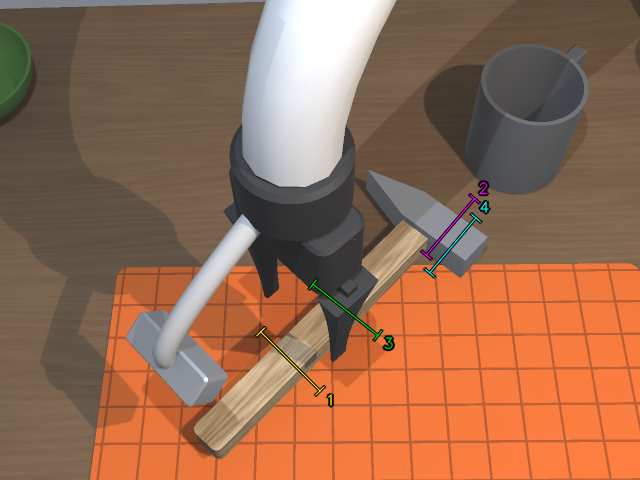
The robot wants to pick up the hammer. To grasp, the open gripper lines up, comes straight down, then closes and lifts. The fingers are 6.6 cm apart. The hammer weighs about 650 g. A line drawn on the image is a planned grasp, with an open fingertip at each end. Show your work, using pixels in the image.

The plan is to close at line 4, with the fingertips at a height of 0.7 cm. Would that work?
Open fingertips: [429, 272] and [475, 218]
Way in: clear.
The fingers overlap it by 2.2 cm from their tips.
Width at the pads: 2.8 cm
Once gripped, the pads press on it head-on.
Weight: about 650 g
Center of mass: [416, 237], 2.9 cm horizontally from the middle of where it's gripped
The pads can hold that.
Answer: Yes.
